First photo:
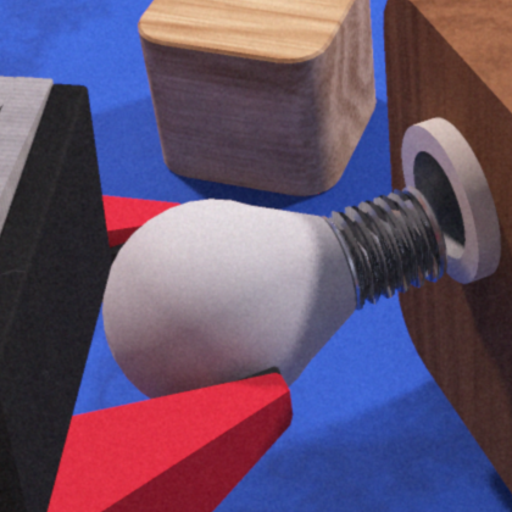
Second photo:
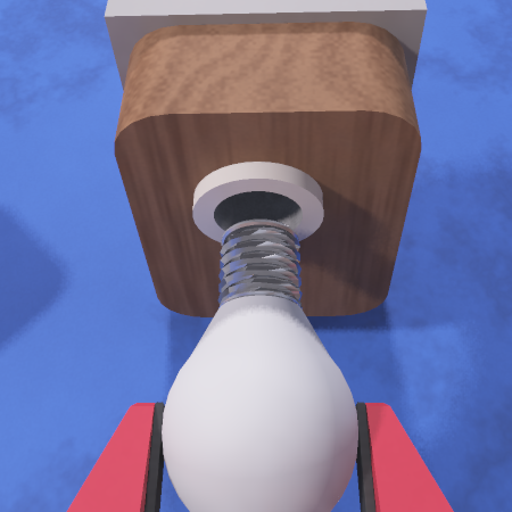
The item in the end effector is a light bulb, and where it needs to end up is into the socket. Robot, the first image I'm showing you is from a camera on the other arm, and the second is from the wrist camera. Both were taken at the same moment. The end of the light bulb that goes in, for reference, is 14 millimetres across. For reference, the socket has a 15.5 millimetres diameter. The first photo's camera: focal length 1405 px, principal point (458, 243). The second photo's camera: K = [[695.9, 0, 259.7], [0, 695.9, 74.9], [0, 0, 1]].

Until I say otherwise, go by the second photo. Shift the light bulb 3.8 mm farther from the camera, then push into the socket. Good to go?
Not yet. That move goes the wrong way. Move the light bulb 3.8 mm closer to the camera. Then push it straight in.
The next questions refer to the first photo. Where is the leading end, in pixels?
(426, 231)
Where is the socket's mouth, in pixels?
(438, 205)
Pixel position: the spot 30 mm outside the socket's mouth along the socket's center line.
(232, 278)
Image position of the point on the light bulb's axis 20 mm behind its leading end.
(292, 280)
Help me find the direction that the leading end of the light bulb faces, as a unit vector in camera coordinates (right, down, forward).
[0.88, -0.33, 0.33]
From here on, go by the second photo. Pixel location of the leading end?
(260, 238)
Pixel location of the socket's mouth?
(258, 216)
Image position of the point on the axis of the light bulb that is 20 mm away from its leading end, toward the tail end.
(260, 352)
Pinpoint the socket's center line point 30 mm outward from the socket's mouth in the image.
(257, 396)
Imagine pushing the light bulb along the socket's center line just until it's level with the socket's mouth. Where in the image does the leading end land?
(260, 227)
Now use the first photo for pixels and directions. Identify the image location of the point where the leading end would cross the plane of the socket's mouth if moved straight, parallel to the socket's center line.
(440, 226)
